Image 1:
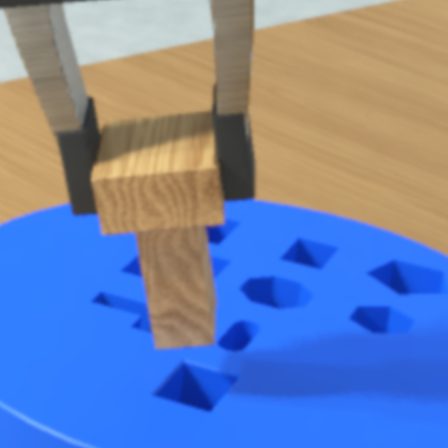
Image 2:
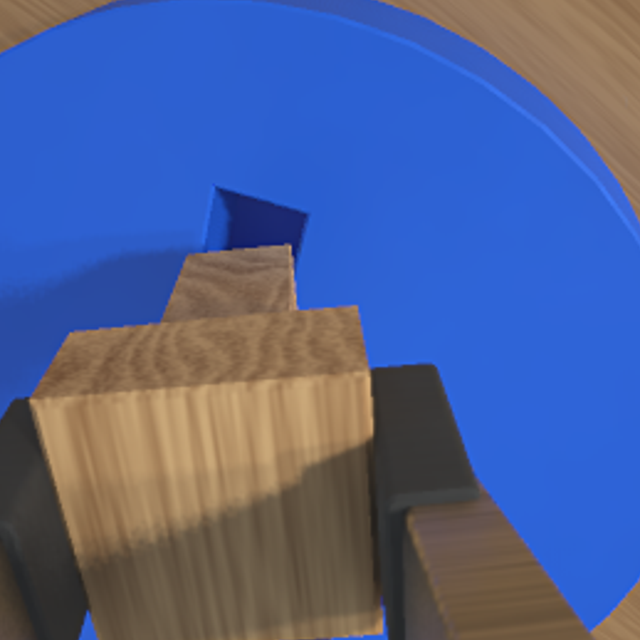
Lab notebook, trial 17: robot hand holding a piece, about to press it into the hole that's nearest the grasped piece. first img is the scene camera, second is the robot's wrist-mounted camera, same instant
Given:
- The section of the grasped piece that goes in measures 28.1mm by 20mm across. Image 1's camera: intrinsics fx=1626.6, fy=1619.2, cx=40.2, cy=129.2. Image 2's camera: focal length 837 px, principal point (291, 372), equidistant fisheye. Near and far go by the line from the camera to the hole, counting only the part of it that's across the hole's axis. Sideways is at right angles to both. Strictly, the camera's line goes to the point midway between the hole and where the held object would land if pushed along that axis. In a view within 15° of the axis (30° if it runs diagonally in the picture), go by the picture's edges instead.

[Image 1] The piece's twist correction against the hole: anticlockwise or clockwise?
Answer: The twist correction is clockwise.
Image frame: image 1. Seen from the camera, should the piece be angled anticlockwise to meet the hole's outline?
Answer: No
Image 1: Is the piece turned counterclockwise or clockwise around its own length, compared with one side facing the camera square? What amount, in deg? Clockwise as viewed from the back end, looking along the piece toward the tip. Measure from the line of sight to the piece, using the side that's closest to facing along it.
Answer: 8° clockwise
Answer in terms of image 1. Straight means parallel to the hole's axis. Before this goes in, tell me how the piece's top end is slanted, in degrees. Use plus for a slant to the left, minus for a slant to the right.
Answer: +13°
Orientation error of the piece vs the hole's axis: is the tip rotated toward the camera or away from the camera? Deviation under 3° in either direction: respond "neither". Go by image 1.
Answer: away
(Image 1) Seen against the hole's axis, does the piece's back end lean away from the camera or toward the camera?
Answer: toward
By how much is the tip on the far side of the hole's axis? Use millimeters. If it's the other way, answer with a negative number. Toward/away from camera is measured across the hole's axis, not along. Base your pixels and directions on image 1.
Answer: 2.0
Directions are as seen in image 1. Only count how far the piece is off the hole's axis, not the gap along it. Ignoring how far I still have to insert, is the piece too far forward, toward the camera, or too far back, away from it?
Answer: It's too far back.
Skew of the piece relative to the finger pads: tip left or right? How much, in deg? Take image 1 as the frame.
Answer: 0°
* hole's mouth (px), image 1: (197, 384)
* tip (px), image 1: (187, 325)
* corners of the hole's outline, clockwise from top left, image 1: (184, 360), (239, 375), (210, 411), (153, 394)
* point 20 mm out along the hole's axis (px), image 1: (202, 333)
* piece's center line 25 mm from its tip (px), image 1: (176, 264)
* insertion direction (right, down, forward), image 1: [-0.06, 0.93, 0.35]
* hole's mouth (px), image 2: (247, 259)
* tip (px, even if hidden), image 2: (247, 315)
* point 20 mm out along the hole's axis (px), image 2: (221, 303)
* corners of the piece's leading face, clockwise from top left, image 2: (194, 257), (285, 248), (298, 370), (212, 378)
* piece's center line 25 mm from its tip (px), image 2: (239, 369)
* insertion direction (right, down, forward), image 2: [0.21, -0.55, 0.81]
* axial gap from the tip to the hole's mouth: 21.2 mm
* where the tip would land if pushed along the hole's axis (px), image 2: (272, 267)
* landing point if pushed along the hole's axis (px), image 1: (181, 380)
